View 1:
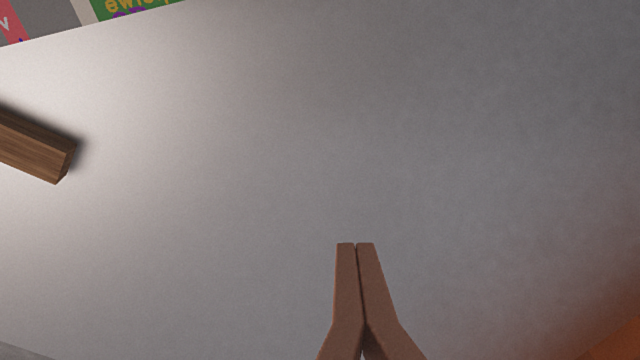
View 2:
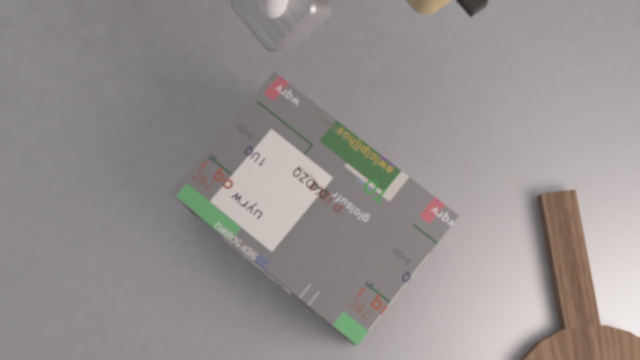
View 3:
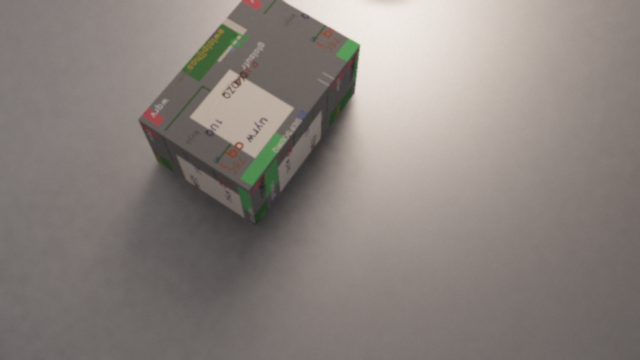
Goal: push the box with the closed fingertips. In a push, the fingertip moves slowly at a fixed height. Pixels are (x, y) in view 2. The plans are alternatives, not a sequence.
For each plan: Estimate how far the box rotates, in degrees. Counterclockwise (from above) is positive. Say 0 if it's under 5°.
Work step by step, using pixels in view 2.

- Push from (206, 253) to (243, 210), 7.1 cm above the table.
Center of mass: (314, 213)
Looking along the push, its line passes 3.6 cm left of the center of mass.
Pushing on the left turns it clockwise.
Answer: -13

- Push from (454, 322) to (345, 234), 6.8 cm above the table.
Center of mass: (314, 213)
Looking along the push, its line passes 0.2 cm left of the center of mass.
That leaves almost no lever to turn it.
Answer: 0

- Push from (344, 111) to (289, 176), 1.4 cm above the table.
Center of mass: (314, 213)
Looking along the push, its line passes 3.5 cm right of the center of mass.
Pushing on the right turns it counterclockwise.
Answer: 15

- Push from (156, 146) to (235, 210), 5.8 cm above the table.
Center of mass: (314, 213)
Looking along the push, its line passes 3.5 cm right of the center of mass.
Pushing on the right turns it counterclockwise.
Answer: 11

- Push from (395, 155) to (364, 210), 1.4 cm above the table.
Center of mass: (314, 213)
Looking along the push, its line passes 2.9 cm left of the center of mass.
Pushing on the left turns it clockwise.
Answer: -14
